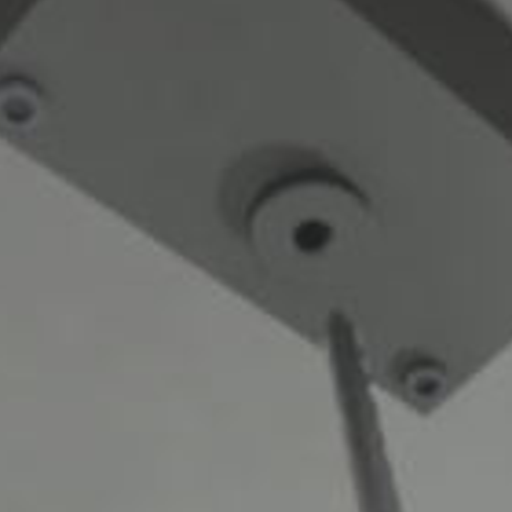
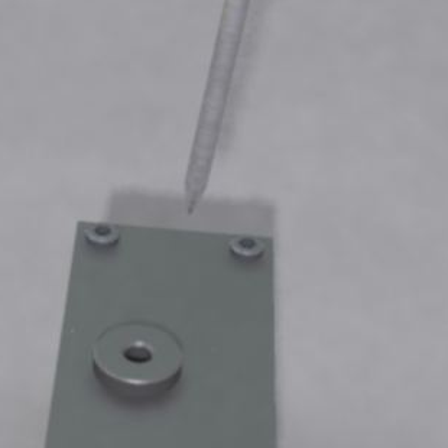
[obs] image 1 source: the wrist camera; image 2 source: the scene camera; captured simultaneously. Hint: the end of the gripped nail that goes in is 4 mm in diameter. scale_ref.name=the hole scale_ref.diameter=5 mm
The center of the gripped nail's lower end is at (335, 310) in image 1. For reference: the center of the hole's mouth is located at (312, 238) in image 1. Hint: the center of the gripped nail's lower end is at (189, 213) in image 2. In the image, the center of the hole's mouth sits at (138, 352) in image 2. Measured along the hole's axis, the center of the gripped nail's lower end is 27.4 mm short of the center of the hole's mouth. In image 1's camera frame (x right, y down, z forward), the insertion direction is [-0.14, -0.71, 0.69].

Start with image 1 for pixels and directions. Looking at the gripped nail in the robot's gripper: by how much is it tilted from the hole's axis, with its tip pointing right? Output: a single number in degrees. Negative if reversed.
-1

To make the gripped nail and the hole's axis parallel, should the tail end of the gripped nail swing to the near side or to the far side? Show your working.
If it were straight, the gripped nail would be seen about 38° from end-on
It's seen about 30° from end-on
Its tail end leans 38 - 30 = 8° to the near side, so its tip points to the far side
So: Far side

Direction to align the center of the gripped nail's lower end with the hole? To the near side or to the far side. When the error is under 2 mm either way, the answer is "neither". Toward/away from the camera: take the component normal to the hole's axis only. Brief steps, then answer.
Image 1: tip at (335, 310), hole at (312, 238)
Image 2: tip at (189, 213), hole at (138, 352)
Let g be the gap along the axis, d the offset away from image 1's camera, and s the offset to the right in image 1
s ≈ 1.3 mm
In image 1 it looks 8.3 mm out along the axis: 0.57 g + 0.82 d = 8.3
In image 2 it looks 24.9 mm out along the axis: 0.77 g - 0.49 d - 0.41 s = 24.9
Solving: g = 27.4 mm, d = -8.9 mm
So: Far side

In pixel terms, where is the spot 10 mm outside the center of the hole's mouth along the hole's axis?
(319, 284)

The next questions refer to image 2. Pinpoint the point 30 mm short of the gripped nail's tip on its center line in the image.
(223, 61)

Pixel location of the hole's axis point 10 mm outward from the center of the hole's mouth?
(142, 309)

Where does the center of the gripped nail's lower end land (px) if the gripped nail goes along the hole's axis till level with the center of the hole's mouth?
(176, 334)

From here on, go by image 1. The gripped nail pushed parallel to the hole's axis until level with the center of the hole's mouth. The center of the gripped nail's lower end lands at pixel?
(311, 177)
